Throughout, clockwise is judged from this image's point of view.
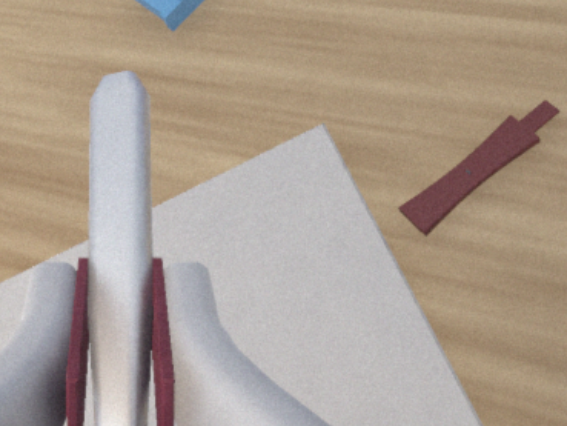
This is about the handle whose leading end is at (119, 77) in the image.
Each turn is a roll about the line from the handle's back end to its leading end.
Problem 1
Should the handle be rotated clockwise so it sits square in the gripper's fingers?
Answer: Yes
